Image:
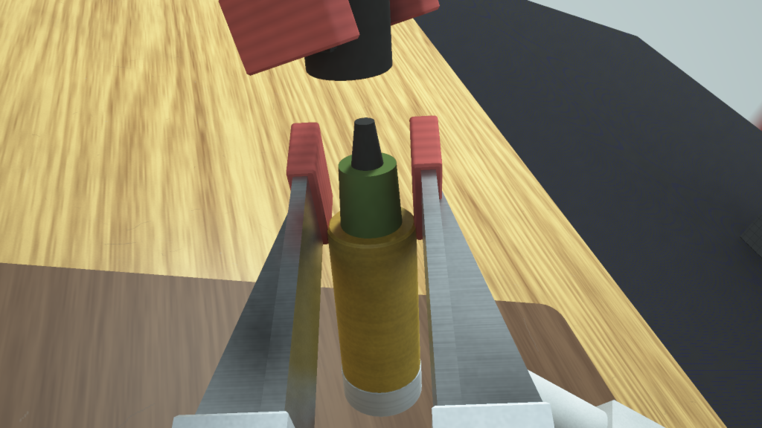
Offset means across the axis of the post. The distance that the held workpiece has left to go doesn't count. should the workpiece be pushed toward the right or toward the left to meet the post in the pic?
toward the right
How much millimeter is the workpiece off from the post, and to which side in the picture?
2 mm to the left
